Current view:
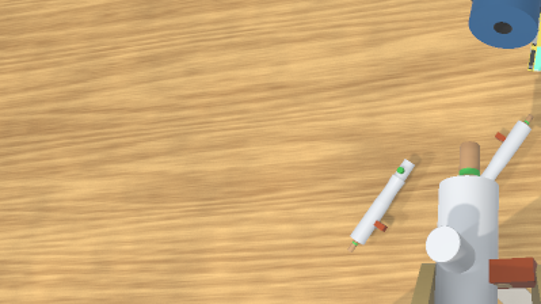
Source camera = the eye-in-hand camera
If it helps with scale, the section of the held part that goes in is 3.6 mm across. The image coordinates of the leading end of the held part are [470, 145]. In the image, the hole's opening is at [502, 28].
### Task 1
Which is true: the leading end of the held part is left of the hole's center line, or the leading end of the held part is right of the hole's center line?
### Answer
Left
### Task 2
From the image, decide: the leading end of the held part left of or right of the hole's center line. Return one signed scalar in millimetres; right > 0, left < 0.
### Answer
-2.4
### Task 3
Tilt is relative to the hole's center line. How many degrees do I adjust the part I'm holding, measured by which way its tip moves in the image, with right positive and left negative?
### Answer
7.8°
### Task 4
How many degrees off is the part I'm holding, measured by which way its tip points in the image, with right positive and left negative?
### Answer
-7.8°
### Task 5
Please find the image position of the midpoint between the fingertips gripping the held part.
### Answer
[484, 280]
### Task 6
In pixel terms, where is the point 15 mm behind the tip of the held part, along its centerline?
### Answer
[467, 227]
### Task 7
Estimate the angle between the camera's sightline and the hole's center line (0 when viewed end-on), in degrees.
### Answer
52.4°
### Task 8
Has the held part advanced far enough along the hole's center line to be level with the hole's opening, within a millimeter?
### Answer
No
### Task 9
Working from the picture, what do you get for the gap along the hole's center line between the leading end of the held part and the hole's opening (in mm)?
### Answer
27.0 mm
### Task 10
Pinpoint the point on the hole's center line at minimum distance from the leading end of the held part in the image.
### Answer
[483, 147]
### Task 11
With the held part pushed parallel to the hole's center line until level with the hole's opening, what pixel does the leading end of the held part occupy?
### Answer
[491, 26]
